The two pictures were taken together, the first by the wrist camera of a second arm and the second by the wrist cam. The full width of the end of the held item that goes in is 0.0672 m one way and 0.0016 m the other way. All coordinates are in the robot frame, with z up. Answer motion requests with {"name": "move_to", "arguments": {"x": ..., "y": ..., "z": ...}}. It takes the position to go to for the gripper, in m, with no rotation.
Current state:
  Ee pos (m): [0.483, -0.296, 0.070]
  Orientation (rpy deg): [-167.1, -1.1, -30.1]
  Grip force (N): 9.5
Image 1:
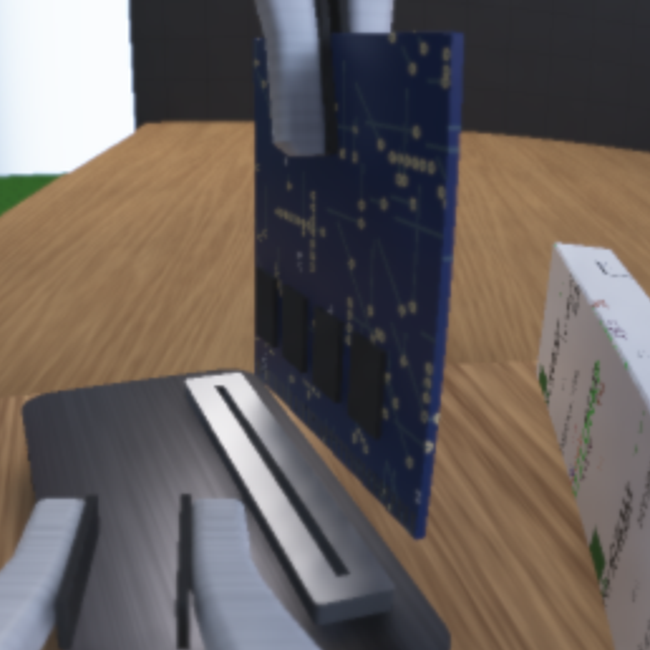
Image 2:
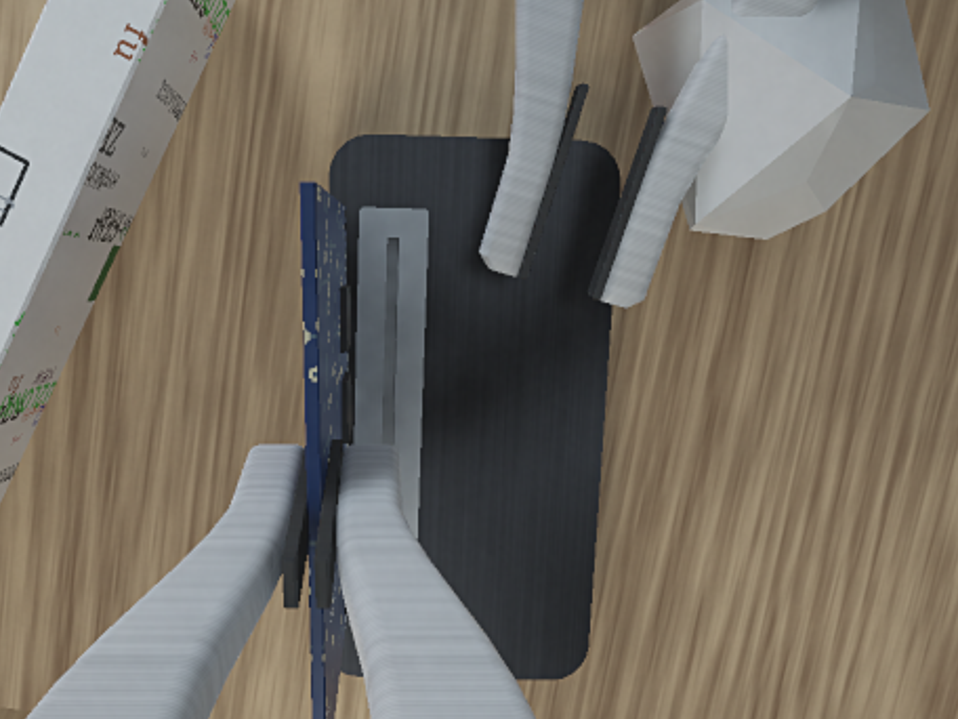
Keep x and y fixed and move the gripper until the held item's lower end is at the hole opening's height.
{"name": "move_to", "arguments": {"x": 0.483, "y": -0.296, "z": 0.065}}
